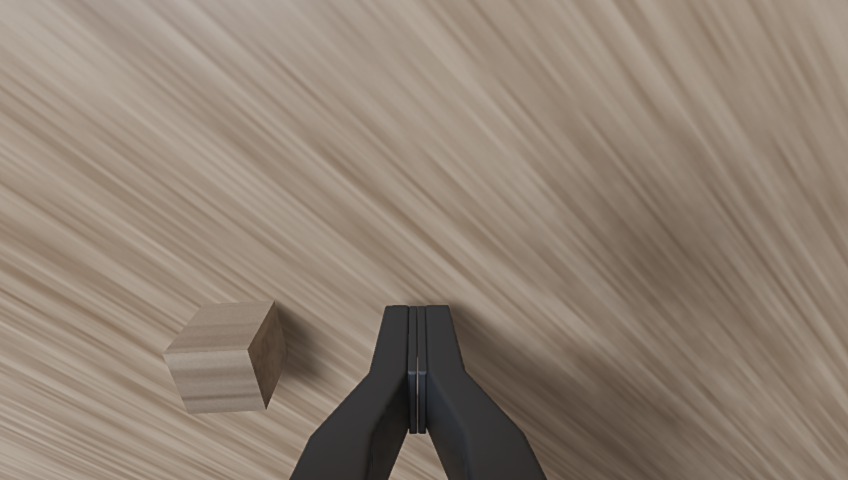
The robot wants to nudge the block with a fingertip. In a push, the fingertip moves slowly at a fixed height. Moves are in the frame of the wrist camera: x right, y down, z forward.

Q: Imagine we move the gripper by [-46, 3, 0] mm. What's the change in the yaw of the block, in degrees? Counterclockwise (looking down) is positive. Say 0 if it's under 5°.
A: 0

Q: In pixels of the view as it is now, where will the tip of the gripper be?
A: [264, 342]

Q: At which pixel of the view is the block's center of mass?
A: [233, 354]

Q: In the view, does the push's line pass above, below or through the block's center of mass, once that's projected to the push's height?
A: Through it
